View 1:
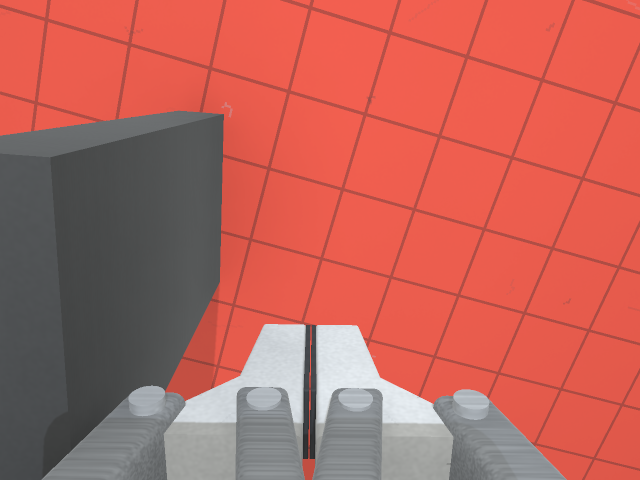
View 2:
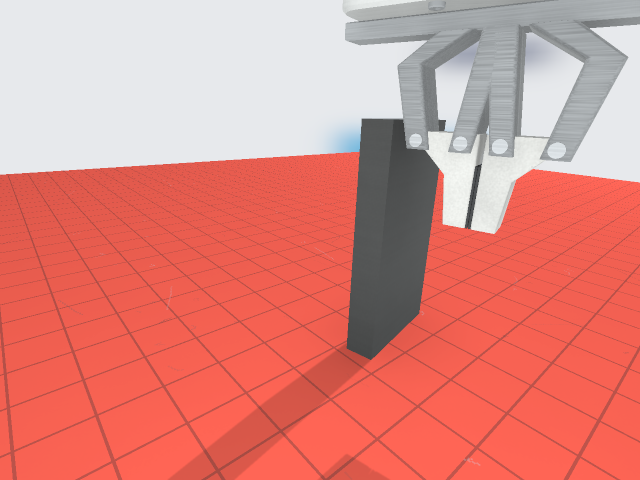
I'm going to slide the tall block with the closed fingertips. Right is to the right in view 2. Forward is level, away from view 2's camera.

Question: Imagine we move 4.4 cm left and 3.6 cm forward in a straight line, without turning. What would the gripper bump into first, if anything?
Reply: The tall block
